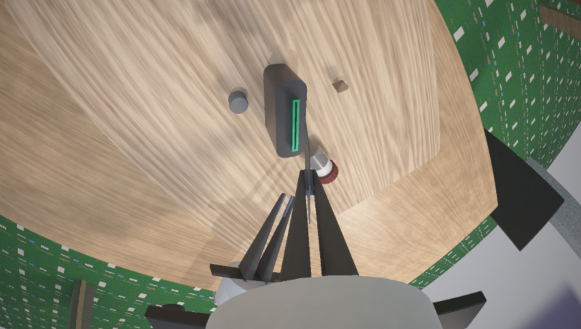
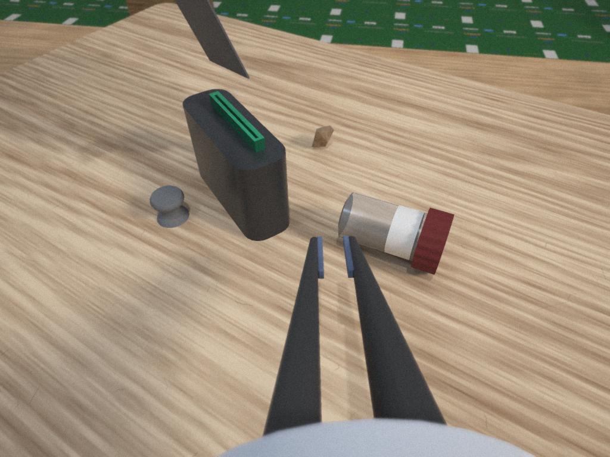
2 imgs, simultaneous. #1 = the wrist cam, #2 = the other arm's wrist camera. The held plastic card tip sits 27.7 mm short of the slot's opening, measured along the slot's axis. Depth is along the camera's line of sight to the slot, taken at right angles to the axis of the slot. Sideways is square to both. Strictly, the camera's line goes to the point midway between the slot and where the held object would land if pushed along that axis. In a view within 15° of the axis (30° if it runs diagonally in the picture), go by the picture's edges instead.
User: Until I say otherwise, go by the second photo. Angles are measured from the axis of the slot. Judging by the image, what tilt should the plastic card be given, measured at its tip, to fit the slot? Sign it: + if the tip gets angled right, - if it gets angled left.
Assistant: -21°

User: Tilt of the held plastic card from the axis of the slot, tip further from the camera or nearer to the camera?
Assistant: nearer

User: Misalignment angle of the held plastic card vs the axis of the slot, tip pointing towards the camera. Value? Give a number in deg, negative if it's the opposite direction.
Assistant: +6
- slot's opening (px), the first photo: x=295, y=126
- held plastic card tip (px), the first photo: x=304, y=141
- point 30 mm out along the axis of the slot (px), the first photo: x=305, y=142
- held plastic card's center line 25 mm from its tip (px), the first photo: x=306, y=152
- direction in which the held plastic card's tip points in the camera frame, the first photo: [0.01, -0.43, 0.90]
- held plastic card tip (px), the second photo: x=228, y=68
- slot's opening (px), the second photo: x=234, y=114
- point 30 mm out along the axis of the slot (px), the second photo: x=227, y=64
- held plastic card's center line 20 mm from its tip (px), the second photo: x=208, y=33
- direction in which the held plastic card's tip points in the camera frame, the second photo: [0.38, 0.65, 0.66]
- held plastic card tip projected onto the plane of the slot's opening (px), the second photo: x=235, y=114
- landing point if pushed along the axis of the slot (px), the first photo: x=295, y=127
